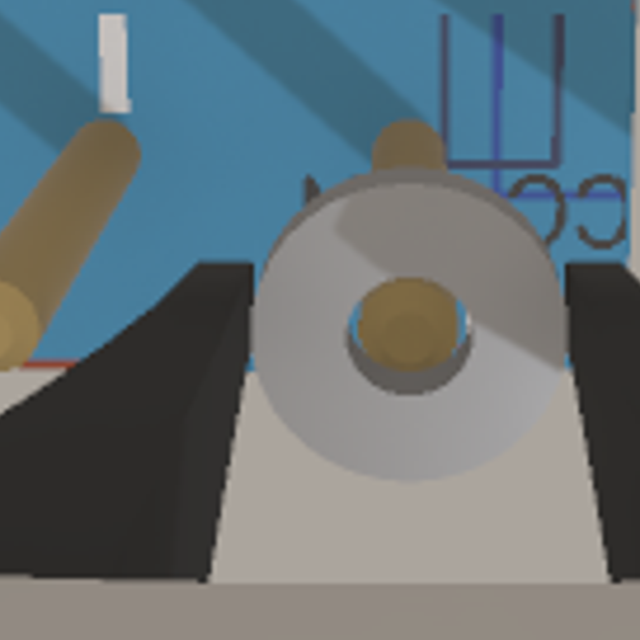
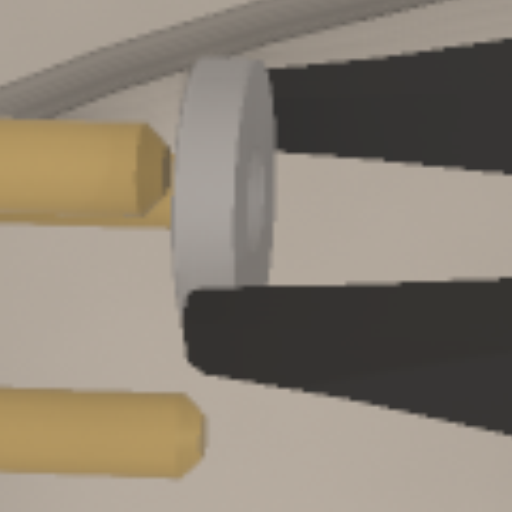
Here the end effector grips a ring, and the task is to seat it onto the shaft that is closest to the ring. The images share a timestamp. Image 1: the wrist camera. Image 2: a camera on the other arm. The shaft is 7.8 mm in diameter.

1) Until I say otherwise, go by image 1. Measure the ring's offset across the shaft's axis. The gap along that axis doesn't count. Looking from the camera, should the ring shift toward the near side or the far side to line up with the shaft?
Far side
